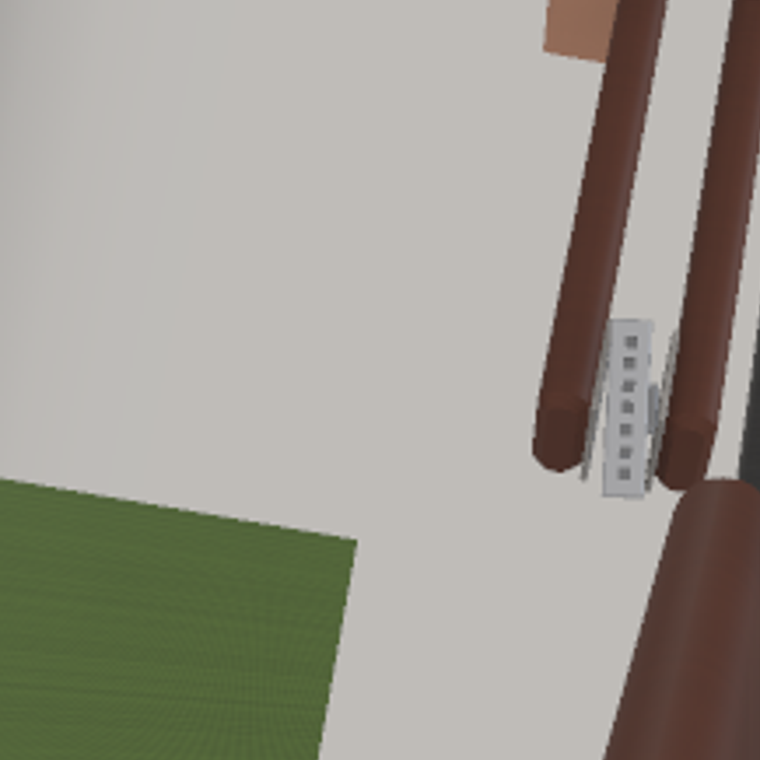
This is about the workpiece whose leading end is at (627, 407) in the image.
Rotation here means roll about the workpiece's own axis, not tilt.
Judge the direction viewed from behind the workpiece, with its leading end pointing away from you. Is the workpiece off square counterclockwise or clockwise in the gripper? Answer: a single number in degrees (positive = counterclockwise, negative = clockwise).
-7
